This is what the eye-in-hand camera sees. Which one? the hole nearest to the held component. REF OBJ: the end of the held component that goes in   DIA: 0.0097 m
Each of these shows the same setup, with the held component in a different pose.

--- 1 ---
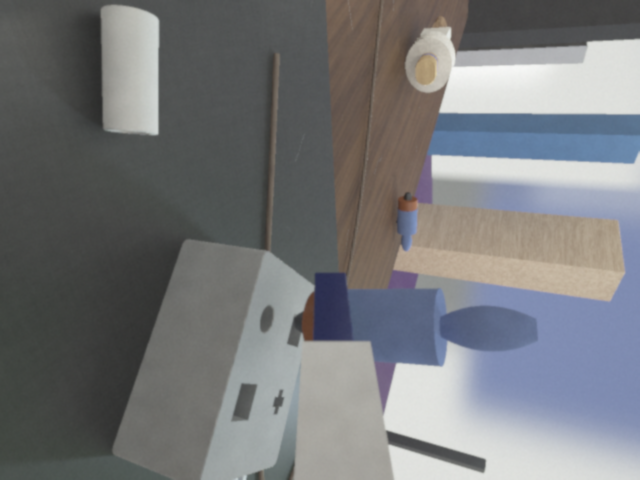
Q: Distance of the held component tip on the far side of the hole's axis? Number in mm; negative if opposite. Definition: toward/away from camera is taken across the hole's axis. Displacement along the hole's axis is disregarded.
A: 1.5
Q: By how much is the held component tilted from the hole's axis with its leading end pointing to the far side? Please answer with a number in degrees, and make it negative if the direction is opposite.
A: 6
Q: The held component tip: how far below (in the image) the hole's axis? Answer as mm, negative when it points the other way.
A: -1.2
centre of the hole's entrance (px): x=267, y=319
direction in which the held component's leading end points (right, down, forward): [-0.90, 0.05, 0.43]
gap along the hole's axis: 11.3 mm

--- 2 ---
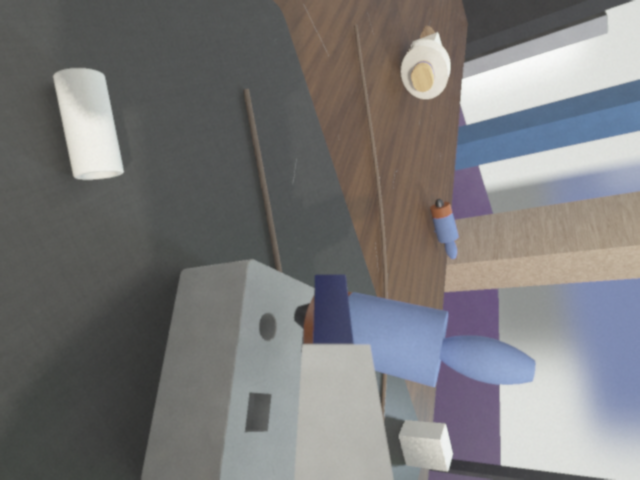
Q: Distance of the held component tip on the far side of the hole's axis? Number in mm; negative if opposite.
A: 0.7
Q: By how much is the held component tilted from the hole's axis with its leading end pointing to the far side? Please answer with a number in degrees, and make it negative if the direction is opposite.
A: -12
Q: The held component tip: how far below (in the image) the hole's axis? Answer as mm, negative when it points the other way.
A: -4.0
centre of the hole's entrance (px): x=268, y=326
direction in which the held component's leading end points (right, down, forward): [-0.92, -0.16, 0.35]
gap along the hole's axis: 12.3 mm

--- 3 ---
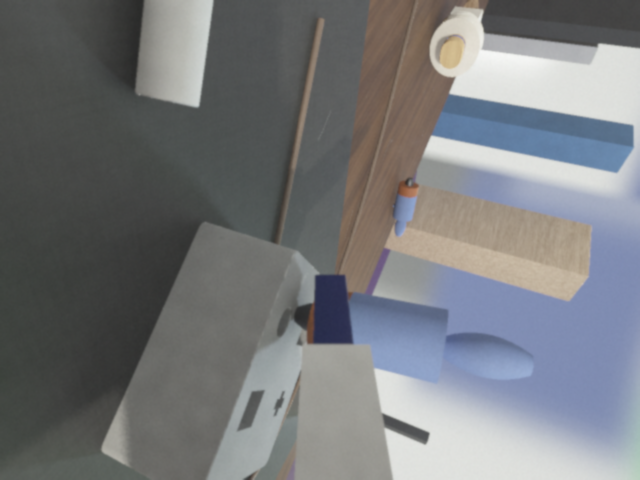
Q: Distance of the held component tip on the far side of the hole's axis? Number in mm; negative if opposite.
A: 8.0
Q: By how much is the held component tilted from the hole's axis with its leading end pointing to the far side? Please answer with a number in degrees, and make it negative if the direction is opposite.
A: 0
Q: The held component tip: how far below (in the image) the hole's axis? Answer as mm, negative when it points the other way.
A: -3.9
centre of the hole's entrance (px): x=284, y=322
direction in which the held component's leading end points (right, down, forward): [-0.95, -0.16, 0.26]
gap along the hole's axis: 0.5 mm
